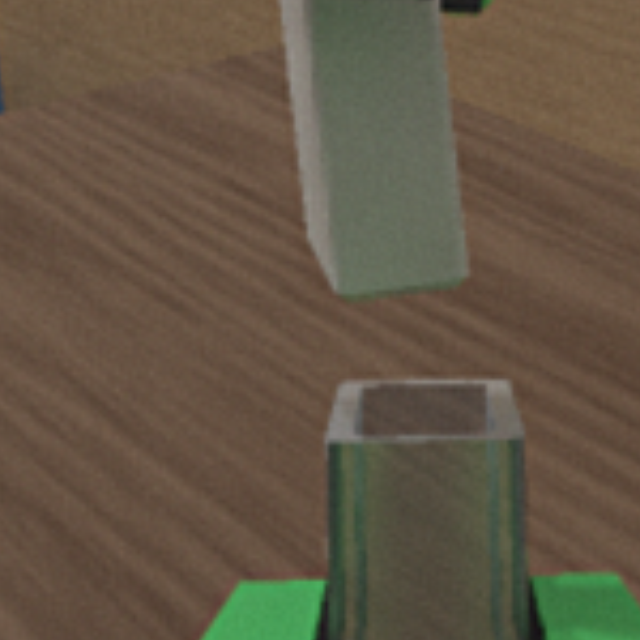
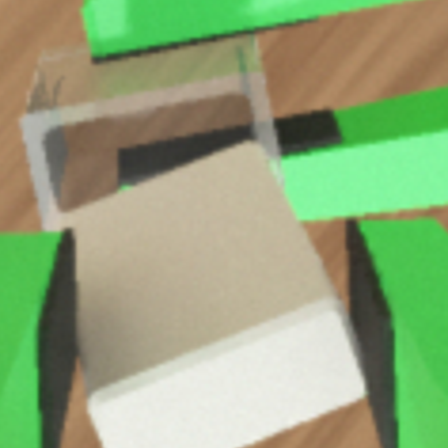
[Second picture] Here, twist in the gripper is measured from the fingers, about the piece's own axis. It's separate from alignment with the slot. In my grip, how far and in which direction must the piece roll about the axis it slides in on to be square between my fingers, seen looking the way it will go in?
17° clockwise
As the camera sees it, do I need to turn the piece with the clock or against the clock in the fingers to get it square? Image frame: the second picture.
with
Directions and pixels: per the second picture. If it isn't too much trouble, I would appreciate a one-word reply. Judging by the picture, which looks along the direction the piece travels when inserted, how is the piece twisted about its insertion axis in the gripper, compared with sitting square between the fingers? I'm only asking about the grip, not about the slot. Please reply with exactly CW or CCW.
CCW
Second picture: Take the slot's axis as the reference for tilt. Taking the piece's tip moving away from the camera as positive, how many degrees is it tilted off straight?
-3°
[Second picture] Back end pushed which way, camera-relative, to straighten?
Toward the camera.
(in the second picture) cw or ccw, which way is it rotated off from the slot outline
ccw
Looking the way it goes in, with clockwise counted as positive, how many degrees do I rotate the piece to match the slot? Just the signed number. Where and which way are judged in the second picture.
+8
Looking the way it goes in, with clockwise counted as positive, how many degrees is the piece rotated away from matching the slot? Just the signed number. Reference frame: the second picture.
-8
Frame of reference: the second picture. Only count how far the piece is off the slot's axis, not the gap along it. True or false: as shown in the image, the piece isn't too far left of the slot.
True
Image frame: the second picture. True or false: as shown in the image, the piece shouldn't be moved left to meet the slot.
False
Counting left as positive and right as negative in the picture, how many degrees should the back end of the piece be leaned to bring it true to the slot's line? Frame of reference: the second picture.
9°
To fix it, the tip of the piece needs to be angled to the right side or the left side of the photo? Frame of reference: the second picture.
It needs to be angled to the right side.
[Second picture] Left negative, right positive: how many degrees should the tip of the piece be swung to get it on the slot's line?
9°
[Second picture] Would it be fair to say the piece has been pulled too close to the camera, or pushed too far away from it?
pushed
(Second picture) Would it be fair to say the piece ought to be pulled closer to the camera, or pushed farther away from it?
pulled
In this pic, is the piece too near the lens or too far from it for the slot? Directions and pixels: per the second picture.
Too far
